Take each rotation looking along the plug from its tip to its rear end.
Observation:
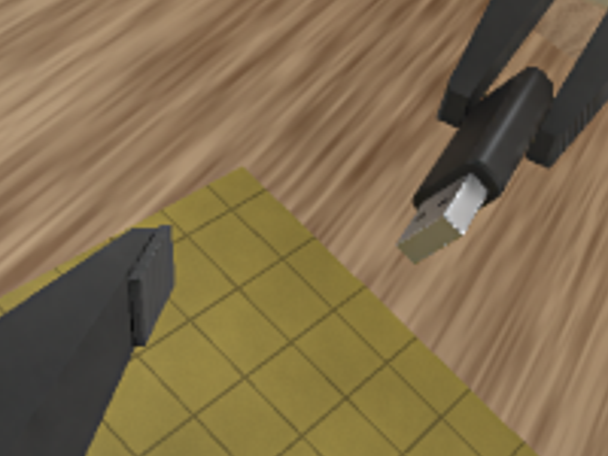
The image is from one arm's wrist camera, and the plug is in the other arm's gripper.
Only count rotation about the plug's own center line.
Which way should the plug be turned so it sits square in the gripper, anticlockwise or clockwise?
Anticlockwise
